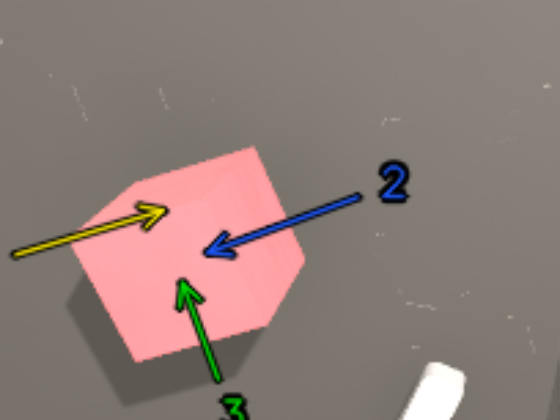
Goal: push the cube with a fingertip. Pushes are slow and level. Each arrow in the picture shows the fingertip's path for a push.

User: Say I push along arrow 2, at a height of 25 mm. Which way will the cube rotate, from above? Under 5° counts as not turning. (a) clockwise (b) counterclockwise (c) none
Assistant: c
